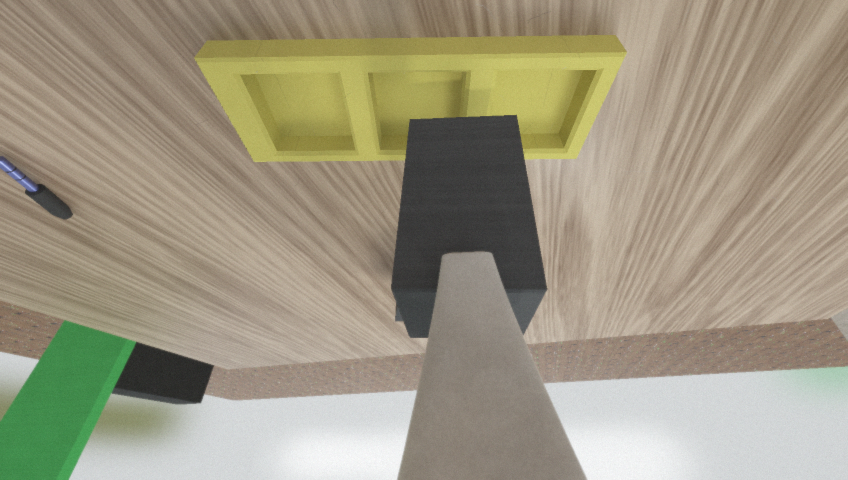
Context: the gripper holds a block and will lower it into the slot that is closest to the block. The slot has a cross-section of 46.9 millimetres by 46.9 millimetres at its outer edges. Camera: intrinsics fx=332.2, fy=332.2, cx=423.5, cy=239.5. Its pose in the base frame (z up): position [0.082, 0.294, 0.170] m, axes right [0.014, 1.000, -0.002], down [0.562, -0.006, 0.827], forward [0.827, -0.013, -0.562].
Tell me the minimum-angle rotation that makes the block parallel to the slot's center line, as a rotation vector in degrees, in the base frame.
[-3, 0, 0]
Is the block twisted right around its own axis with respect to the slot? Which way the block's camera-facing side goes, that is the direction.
No
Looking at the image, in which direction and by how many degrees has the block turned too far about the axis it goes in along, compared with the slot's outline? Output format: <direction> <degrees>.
counterclockwise 4
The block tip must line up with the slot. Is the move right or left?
Left
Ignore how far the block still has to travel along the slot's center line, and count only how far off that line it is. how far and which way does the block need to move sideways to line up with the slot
21.0 mm left
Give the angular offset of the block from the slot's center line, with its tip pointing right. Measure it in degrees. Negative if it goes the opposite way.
3
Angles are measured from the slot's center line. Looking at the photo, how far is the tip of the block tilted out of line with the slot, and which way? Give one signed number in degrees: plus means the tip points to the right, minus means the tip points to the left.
3°
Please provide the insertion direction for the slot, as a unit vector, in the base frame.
[0.00, 0.00, -1.00]
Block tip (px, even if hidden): (461, 156)
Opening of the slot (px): (418, 117)
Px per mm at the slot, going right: 1.9
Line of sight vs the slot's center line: 36°
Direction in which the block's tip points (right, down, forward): [0.05, -0.83, 0.55]
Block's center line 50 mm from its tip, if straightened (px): (469, 243)
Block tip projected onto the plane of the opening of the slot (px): (458, 116)
